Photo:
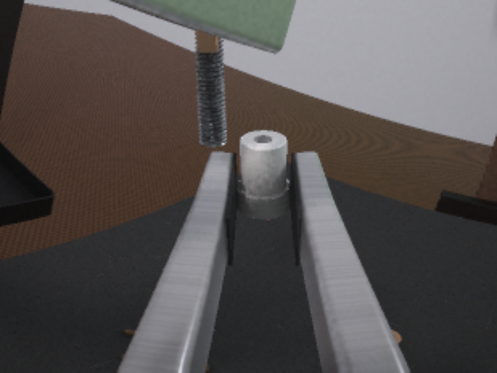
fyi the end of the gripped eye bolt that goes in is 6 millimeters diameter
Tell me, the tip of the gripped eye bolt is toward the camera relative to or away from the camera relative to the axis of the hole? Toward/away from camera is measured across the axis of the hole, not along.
Toward

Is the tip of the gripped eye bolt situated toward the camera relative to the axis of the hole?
Yes

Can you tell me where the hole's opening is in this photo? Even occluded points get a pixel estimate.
(263, 139)

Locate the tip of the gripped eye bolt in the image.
(213, 142)

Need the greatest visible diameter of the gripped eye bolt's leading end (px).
27 px

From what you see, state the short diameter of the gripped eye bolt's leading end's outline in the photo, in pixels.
10 px

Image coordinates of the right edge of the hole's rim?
(273, 139)

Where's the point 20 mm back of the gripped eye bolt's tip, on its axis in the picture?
(209, 53)

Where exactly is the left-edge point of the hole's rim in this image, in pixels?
(253, 139)

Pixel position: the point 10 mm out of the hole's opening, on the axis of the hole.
(263, 112)

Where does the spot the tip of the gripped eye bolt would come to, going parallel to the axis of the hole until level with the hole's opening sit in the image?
(217, 229)

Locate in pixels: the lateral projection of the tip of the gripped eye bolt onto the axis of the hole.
(262, 72)

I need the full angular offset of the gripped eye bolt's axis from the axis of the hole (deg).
2°
